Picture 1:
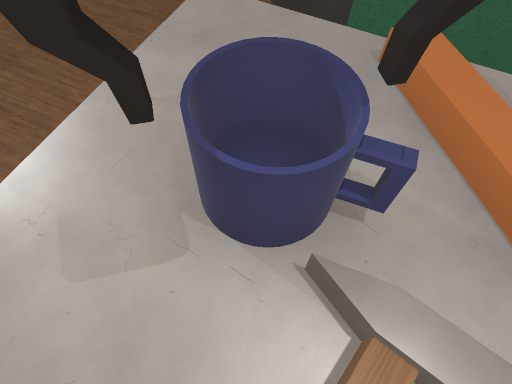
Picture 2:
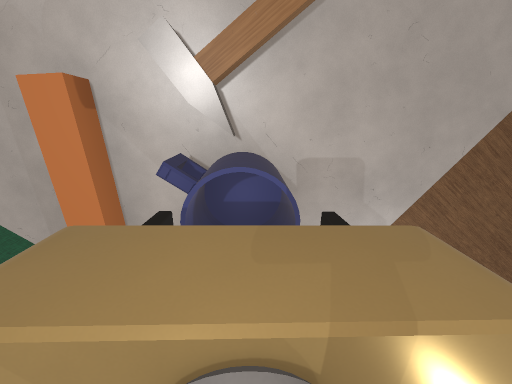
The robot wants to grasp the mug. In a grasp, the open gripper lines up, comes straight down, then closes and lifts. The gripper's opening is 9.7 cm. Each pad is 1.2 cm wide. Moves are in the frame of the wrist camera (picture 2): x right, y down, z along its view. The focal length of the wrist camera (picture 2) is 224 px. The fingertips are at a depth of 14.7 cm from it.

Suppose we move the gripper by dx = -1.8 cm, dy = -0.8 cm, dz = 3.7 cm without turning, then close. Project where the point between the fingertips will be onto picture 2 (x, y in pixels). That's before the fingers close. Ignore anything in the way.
(227, 204)

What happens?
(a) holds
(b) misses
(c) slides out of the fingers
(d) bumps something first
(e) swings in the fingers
d
